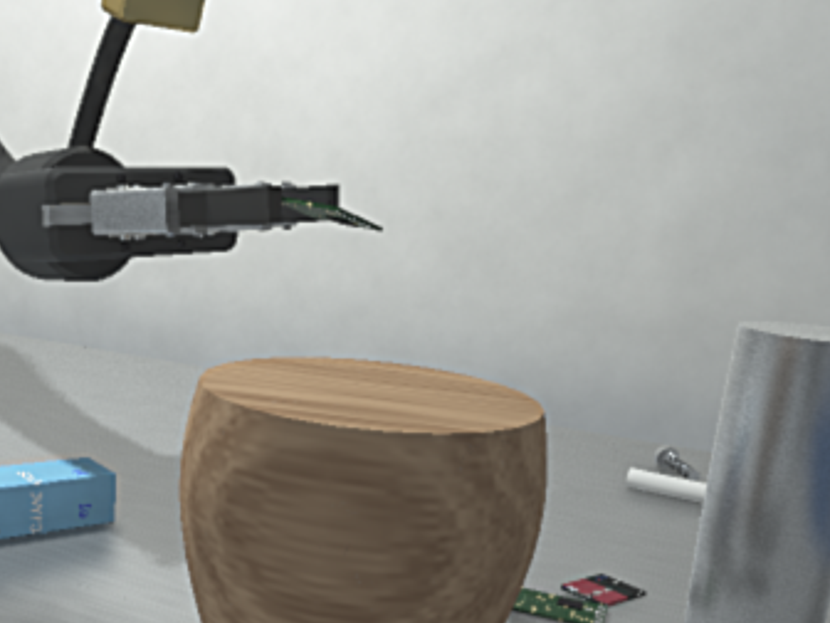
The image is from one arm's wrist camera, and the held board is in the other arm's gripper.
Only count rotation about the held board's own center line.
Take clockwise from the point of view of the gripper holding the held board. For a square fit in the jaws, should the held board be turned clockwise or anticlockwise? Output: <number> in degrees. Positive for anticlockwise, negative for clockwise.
-19

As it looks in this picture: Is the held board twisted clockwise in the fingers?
Yes

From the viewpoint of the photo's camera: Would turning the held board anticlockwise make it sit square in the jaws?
Yes
